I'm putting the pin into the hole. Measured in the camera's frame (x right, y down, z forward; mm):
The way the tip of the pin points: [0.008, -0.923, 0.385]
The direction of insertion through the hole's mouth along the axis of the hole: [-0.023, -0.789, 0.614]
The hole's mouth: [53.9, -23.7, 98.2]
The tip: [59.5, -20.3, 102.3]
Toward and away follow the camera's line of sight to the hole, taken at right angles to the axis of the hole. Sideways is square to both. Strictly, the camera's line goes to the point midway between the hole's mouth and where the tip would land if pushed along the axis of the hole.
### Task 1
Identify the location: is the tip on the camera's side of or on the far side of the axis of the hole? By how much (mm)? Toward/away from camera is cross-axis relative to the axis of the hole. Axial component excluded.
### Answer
Far side, 8 mm
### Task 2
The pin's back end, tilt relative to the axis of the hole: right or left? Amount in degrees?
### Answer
Left, 11°
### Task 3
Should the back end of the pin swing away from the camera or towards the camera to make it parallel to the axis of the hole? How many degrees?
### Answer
Towards, 10°
